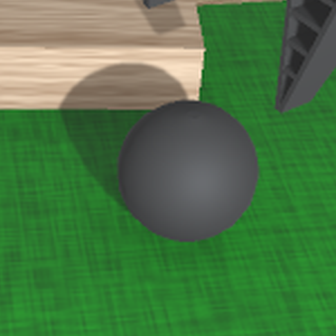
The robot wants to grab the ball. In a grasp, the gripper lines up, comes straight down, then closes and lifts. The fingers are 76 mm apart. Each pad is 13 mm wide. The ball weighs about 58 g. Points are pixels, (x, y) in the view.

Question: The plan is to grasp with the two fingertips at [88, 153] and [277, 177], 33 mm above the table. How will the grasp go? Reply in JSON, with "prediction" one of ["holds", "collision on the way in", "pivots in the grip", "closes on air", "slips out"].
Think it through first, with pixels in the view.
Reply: Way in: clear.
The fingers overlap it by 24 mm from their tips.
Width at the pads: 55 mm
Once gripped, the pads press on it about 10° from head-on.
Weight: about 58 g
Center of mass: [187, 170], 3 mm horizontally from the middle of where it's gripped
The pads can hold that.
Answer: {"prediction": "holds"}
